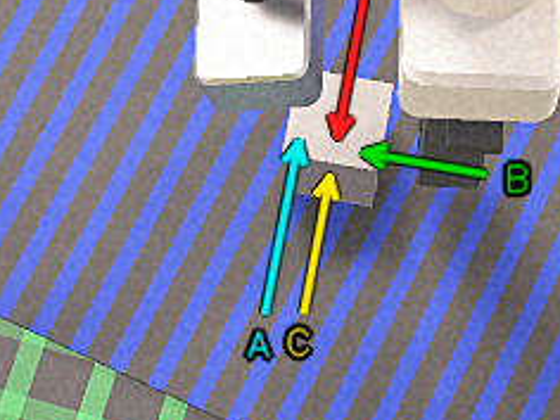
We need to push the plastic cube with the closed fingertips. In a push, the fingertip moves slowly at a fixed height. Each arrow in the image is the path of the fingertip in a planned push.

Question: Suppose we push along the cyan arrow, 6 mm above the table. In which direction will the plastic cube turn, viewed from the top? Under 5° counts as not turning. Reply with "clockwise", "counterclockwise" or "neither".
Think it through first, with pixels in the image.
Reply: The push goes from [265, 311] to [298, 142].
In the image, it goes mostly up.
The center of mass is at [336, 138]. Projected to the push's height, it's at [334, 150].
The push's line passes left of the center of mass.
Pushing up, left of the center of mass, turns it clockwise.
Answer: clockwise
